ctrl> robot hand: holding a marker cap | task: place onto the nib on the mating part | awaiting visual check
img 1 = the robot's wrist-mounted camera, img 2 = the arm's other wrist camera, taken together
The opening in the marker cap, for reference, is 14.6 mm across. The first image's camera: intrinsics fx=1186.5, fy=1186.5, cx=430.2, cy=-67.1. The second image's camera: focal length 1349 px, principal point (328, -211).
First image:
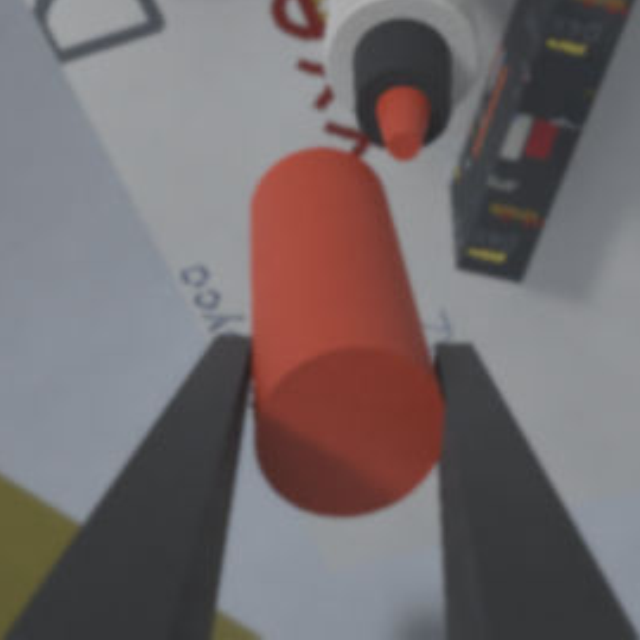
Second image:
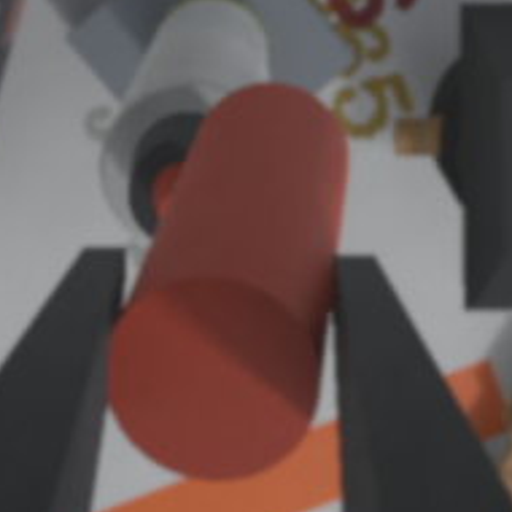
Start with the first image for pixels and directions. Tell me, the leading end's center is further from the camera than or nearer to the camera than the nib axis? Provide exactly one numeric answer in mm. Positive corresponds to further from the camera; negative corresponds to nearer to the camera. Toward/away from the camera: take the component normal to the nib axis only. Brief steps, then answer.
The first image: leading end at (319, 210), nib at (403, 146)
The second image: leading end at (272, 155), nib at (178, 212)
Let g be the gap along the axis, d the offset away from the first image's camera, and s the offset to the right in the first image
s ≈ -9.9 mm
In the first image it looks 7.3 mm out along the axis: 0.54 g + 0.84 d + 0.05 s = 7.3
In the second image it looks -7.4 mm out along the axis: 0.26 g - 0.95 d + 0.15 s = -7.4
Solving: g = 3.3 mm, d = 7.1 mm
Answer: 7.1

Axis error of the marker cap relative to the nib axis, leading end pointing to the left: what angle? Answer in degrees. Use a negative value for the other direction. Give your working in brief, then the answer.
Leading end at (319, 210)
30 mm back along its center line: (339, 349)
If it were straight, that would be at (301, 396)
The difference has a component of 35.9 px to the right
At about 10.37 px/mm, that's 35.9 / 10.37 = 3.5 mm
Its tail end leans asin(3.5 / 30) = 7° that way, so its leading end points to the left
Answer: 7

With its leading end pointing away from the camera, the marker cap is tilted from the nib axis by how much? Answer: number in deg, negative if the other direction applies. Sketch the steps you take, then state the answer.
Leading end at (319, 210)
30 mm back along its center line: (339, 349)
If it were straight, that would be at (301, 396)
The difference has a component of 42.0 px nearer to the camera
At about 8.06 px/mm, that's 42.0 / 8.06 = 5.2 mm
Its tail end leans asin(5.2 / 30) = 10° that way, so its leading end points further from the camera
Answer: 10
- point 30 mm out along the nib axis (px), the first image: (406, 315)
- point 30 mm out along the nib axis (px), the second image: (159, 306)
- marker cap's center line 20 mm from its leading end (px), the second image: (248, 241)
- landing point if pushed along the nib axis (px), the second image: (271, 148)
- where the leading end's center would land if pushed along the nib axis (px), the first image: (320, 193)

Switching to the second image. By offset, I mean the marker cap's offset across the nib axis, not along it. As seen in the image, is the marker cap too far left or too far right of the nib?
Too far right

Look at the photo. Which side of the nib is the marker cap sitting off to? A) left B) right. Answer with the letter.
B
